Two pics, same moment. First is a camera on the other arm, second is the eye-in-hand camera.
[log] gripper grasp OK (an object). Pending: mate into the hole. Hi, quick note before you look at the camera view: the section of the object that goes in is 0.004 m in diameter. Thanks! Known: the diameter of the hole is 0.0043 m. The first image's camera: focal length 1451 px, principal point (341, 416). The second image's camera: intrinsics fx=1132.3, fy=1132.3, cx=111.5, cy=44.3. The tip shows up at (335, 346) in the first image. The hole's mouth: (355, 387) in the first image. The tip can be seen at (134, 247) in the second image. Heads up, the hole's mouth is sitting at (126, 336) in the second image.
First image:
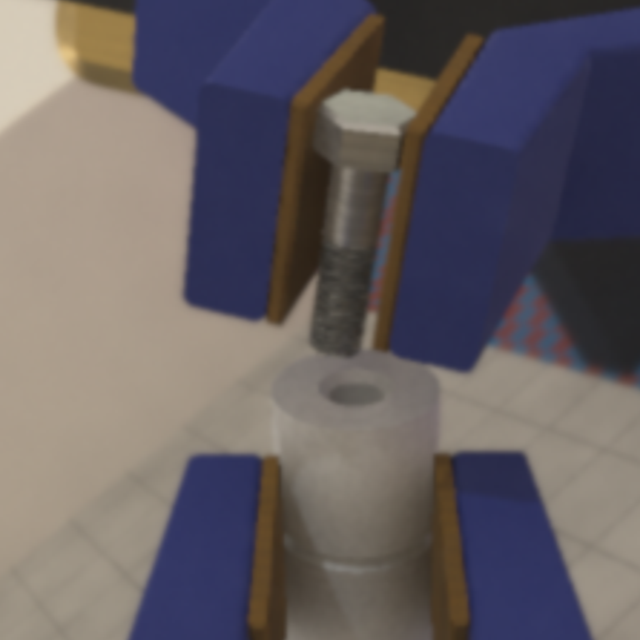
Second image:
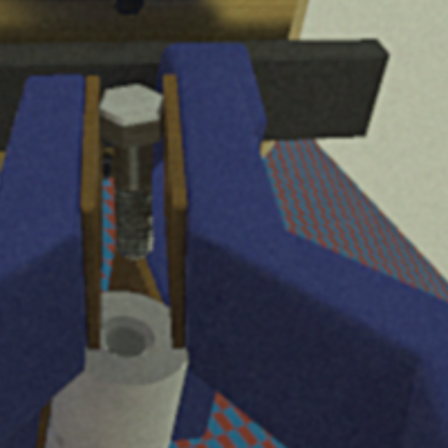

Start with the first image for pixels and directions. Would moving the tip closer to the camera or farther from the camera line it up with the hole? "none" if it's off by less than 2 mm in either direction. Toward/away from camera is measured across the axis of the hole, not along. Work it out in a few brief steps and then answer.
The first image: tip at (335, 346), hole at (355, 387)
The second image: tip at (134, 247), hole at (126, 336)
Let g be the gap along the axis, d the offset away from the first image's camera, and s the offset to the right in the first image
s ≈ -1.5 mm
In the first image it looks 2.9 mm out along the axis: 0.88 g + 0.48 d = 2.9
In the second image it looks 8.9 mm out along the axis: 0.72 g - 0.64 d - 0.27 s = 8.9
Solving: g = 6.5 mm, d = -5.9 mm
=> Farther
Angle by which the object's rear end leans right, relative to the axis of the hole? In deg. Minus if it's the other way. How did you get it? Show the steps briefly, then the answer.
Tip at (335, 346)
10 mm back along its center line: (354, 218)
If it were straight, that would be at (332, 214)
The difference has a component of 21.7 px right
At about 14.82 px/mm, that's 21.7 / 14.82 = 1.5 mm
Its rear end leans asin(1.5 / 10) = 9° that way, so its tip points left
=> +9
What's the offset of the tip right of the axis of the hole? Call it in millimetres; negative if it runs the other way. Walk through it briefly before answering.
Tip at (335, 346), hole at (355, 387)
Gap along the axis ≈ 6.6 mm
Pushed straight in, it lands at (336, 426)
Its miss has a component of 19.9 px left
Scale that way ≈ 13.32 px/mm
Offset = 19.9 / 13.32 = 1.5 mm
=> -1.5
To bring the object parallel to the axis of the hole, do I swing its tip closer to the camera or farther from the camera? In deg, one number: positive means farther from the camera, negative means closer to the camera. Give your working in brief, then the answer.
Tip at (335, 346)
10 mm back along its center line: (354, 218)
If it were straight, that would be at (332, 214)
The difference has a component of 2.3 px closer to the camera
At about 5.66 px/mm, that's 2.3 / 5.66 = 0.4 mm
Its rear end leans asin(0.4 / 10) = 2° that way, so its tip points farther from the camera
=> -2
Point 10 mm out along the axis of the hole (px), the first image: (354, 268)
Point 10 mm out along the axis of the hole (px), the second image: (140, 261)
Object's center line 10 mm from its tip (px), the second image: (132, 168)
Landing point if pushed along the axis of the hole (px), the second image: (125, 295)
